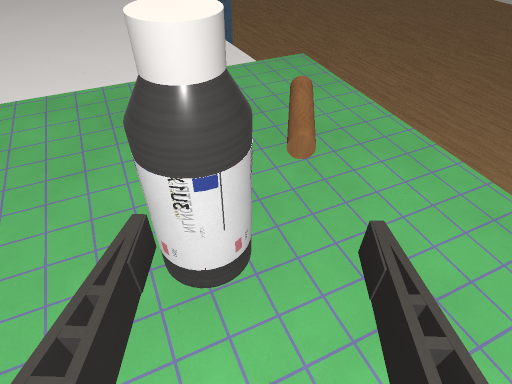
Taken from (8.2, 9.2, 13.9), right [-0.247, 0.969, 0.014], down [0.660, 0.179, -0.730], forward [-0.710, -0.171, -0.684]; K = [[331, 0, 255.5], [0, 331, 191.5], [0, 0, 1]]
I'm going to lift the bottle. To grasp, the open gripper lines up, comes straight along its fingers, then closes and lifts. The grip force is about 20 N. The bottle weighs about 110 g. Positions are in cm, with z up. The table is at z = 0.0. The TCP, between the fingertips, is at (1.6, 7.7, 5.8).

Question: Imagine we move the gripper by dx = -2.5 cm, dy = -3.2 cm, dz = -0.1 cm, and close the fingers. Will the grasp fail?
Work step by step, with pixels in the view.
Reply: Open fingertips: (109, 169) and (280, 173)
Their height above the table: 5.7 cm
Way in: clear.
The fingers overlap it by 1.7 cm from their tips.
Width at the pads: 4.3 cm
Once gripped, the pads press on it about 15° from head-on.
Weight: about 110 g
Center of mass: (198, 177)
The pads can hold that.
Answer: No
